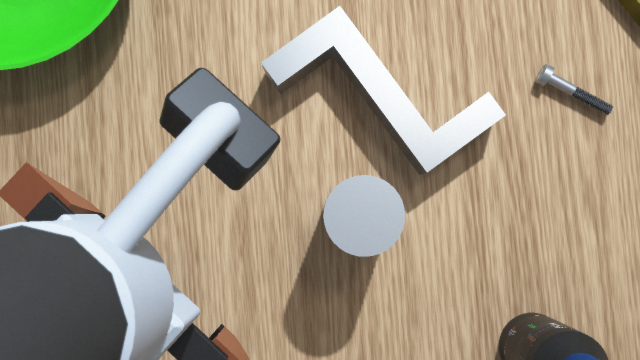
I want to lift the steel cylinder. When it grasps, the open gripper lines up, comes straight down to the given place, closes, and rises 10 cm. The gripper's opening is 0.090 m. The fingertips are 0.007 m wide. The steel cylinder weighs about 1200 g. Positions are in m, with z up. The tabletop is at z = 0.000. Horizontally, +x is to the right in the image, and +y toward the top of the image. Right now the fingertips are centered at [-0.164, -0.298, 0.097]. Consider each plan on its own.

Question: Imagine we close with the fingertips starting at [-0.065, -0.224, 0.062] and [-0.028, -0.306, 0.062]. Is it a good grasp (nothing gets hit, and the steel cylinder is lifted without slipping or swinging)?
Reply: Yes.

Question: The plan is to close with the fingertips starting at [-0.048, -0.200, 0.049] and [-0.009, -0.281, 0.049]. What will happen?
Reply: A finger catches its edge, and pushes it aside.

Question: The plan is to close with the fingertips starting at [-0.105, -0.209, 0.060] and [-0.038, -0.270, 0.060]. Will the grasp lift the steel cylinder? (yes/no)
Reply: no

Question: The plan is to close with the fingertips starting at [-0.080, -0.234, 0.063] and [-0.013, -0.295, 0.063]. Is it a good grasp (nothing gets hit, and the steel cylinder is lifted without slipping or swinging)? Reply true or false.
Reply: true

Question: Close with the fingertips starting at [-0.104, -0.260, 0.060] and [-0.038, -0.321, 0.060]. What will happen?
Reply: The fingers miss it, and close on air.

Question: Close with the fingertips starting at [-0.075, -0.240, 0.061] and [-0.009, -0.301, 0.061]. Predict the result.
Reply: It's held firmly, and lifts cleanly.

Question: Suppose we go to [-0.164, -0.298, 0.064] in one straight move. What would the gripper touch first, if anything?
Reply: Nothing

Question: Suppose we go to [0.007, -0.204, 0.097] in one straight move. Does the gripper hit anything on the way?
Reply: No
